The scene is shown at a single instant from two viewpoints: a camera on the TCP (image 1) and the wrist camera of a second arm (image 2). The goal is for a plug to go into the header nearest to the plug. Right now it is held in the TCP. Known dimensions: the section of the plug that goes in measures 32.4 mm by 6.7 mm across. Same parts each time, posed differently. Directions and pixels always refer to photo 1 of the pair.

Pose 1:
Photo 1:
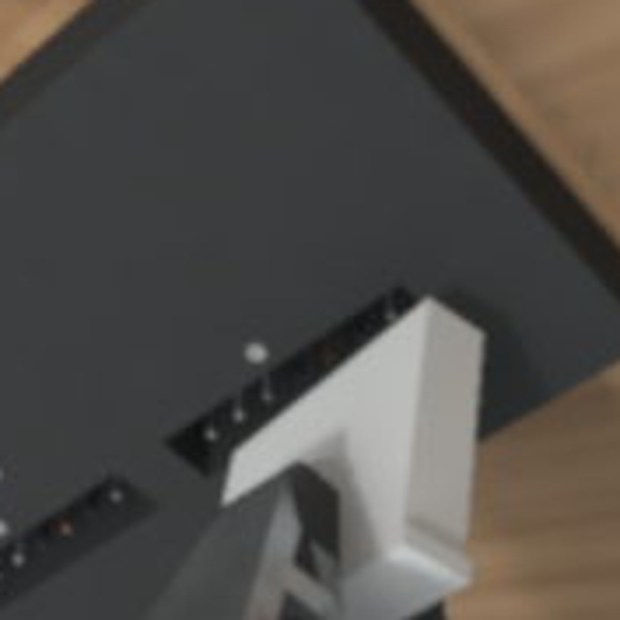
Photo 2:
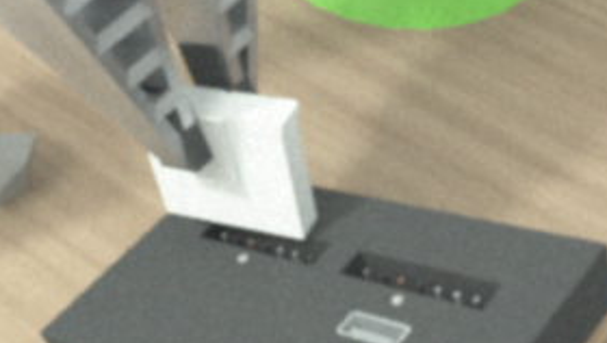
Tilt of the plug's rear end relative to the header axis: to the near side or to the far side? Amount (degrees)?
7.7° to the far side

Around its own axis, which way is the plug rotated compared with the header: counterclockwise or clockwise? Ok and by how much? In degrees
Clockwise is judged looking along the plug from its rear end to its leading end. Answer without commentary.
12.2° counterclockwise

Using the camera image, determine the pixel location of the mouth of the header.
(297, 387)

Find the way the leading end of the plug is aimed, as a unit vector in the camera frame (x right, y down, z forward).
[0.13, -0.76, 0.63]

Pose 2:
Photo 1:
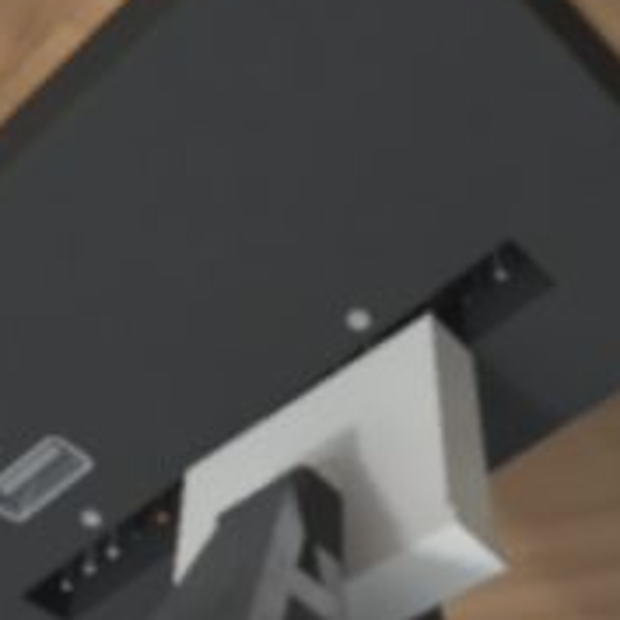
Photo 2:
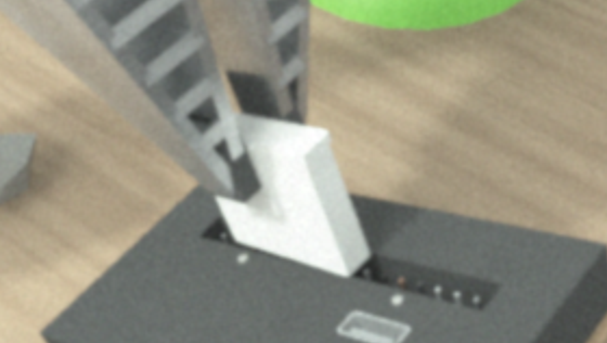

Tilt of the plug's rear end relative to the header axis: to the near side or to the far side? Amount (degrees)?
0.4° to the near side

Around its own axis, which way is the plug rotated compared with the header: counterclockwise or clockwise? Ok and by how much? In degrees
3.4° clockwise

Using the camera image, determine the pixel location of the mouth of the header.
(402, 355)

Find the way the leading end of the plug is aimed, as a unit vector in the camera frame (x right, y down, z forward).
[0.00, -0.67, 0.74]

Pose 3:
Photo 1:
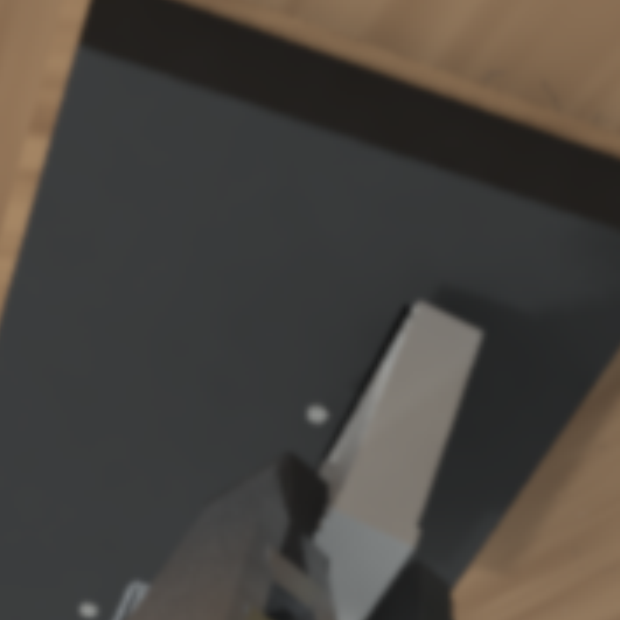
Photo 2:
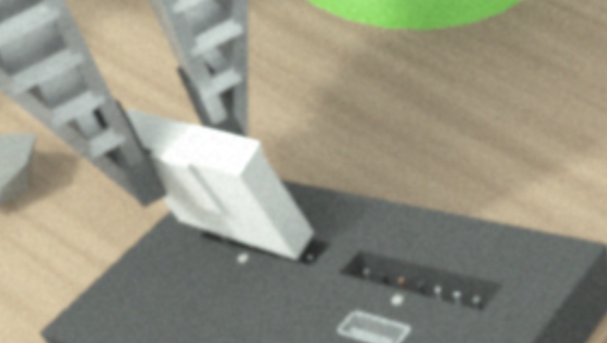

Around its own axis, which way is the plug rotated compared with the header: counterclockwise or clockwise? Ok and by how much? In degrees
0.5° counterclockwise

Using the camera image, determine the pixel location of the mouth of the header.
(374, 428)

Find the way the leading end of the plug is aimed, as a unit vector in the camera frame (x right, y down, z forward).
[0.29, -0.67, 0.69]

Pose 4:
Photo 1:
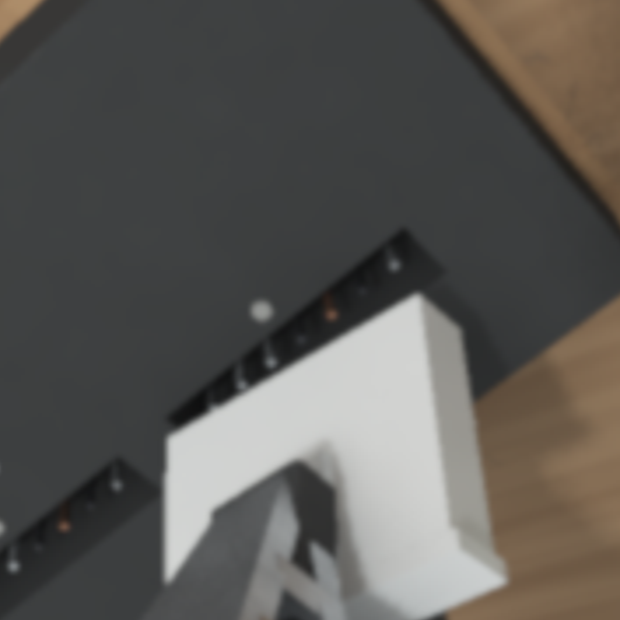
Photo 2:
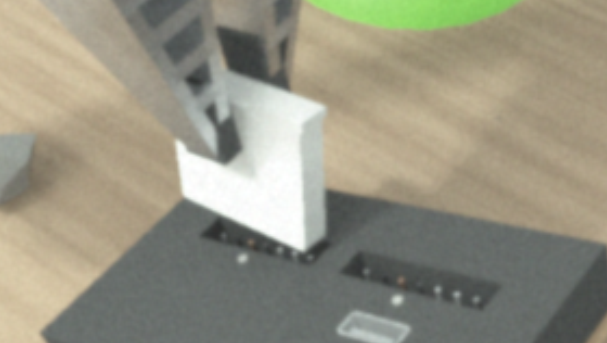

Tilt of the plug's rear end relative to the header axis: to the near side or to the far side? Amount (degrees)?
15.4° to the far side

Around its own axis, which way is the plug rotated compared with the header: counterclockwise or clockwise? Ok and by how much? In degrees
0.1° clockwise

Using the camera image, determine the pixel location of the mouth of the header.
(302, 347)

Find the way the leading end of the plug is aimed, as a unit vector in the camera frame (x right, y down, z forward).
[-0.06, -0.80, 0.60]
